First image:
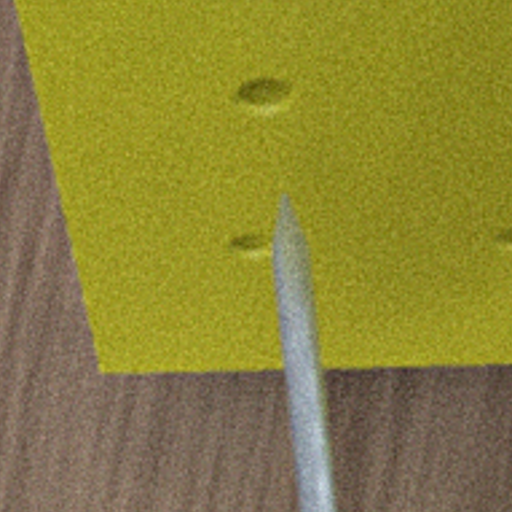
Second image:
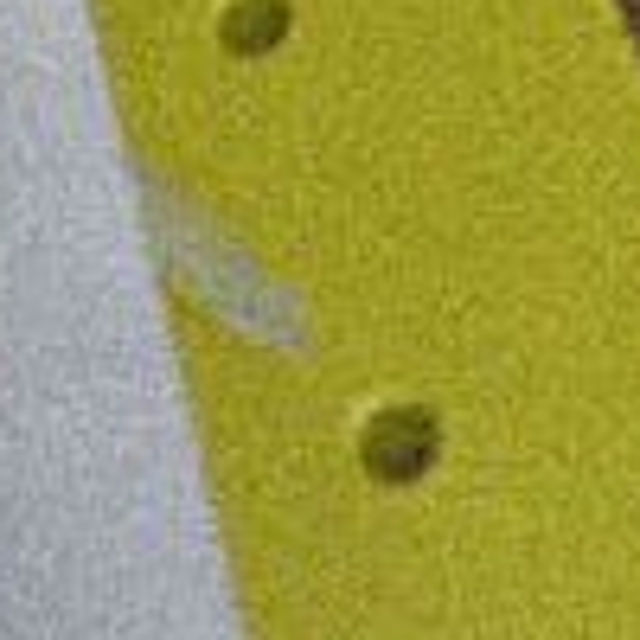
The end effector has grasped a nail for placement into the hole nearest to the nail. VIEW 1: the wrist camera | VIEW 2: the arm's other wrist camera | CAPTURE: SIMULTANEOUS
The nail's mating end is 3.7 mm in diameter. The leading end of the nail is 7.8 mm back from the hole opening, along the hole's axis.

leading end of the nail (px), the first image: (284, 195)
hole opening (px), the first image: (264, 97)
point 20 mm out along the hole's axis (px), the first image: (267, 302)
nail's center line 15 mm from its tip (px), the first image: (300, 343)
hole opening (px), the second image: (393, 438)
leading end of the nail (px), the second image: (307, 349)
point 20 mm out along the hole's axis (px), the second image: (292, 311)
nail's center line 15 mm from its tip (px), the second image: (203, 258)
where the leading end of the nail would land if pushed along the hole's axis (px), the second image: (345, 396)
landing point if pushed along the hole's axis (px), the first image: (283, 118)

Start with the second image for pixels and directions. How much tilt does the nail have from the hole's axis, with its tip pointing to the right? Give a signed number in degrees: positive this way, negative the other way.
5

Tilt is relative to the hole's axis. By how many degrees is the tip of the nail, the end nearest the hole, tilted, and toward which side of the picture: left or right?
5° to the right

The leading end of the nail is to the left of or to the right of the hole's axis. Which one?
left

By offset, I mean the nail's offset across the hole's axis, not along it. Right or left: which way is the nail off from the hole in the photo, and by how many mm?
Left, 2.7 mm

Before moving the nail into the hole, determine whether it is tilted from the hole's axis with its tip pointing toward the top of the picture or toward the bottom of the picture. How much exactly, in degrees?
1 degree up

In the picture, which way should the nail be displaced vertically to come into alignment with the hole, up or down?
Down
